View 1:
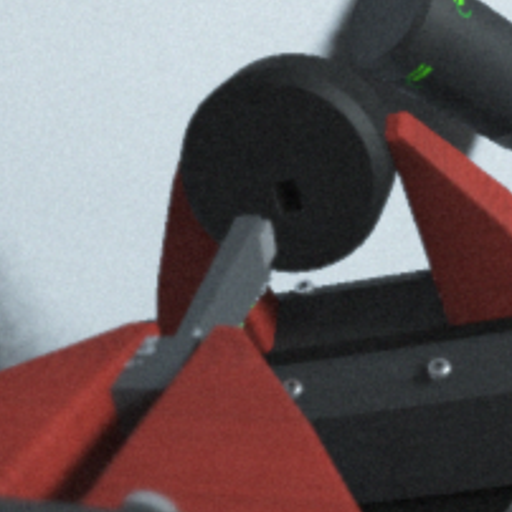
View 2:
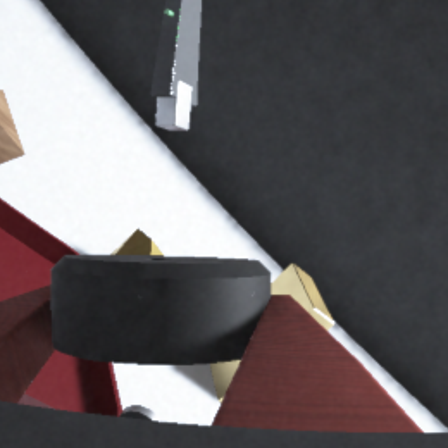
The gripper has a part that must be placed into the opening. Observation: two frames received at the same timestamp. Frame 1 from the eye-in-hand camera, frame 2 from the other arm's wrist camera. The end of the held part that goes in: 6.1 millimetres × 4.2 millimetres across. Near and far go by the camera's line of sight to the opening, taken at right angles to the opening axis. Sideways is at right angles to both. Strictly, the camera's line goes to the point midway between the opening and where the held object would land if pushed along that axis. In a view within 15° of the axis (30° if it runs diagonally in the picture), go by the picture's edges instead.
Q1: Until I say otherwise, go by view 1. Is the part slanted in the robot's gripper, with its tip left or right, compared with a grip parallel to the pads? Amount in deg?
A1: left, 2 degrees
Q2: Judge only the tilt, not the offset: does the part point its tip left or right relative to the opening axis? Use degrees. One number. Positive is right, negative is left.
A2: -2
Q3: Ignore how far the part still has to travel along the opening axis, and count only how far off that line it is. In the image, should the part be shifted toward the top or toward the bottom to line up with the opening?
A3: Toward the bottom
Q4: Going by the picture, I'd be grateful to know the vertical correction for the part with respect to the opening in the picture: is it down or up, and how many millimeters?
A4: Down, 1.7 mm
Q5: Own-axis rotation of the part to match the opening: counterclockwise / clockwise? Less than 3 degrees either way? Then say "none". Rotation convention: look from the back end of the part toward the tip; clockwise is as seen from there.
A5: counterclockwise
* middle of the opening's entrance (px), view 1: (287, 197)
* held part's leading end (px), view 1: (261, 236)
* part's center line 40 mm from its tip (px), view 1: (193, 349)
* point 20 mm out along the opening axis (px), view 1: (259, 237)
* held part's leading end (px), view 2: (172, 127)
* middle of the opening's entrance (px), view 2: (157, 259)
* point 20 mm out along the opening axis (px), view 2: (159, 147)
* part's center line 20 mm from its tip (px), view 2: (182, 21)
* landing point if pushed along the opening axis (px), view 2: (168, 259)
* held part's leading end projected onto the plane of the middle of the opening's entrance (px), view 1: (294, 189)
